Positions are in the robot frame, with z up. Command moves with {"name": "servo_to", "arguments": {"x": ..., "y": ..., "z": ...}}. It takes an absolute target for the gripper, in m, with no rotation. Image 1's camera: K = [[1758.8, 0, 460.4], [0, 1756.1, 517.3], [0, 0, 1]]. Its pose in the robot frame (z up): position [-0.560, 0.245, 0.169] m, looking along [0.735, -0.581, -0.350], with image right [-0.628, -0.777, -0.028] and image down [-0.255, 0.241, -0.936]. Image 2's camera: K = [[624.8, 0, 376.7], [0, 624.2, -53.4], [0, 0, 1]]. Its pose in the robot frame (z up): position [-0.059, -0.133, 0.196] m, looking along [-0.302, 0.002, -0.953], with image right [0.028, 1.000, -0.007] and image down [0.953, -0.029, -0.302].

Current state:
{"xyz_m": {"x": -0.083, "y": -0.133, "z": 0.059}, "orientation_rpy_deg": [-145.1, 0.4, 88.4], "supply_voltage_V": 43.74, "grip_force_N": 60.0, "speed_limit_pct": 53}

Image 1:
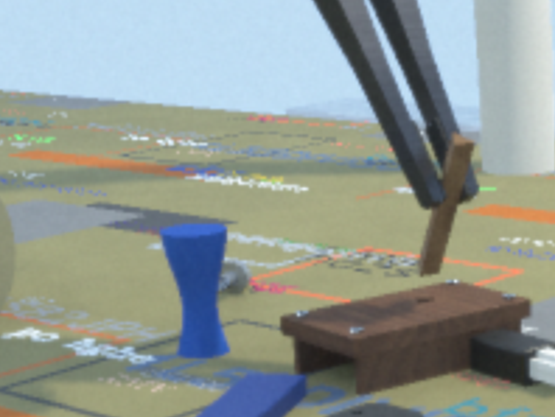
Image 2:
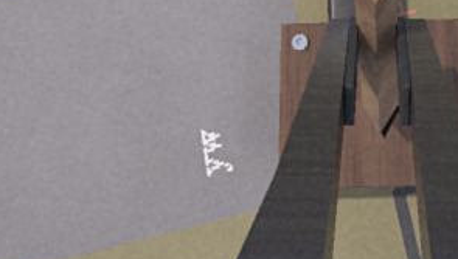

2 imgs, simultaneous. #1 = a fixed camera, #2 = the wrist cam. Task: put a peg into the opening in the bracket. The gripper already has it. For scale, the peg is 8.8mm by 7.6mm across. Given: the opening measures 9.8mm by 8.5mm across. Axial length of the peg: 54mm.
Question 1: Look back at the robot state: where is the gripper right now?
{"x": -0.083, "y": -0.133, "z": 0.059}
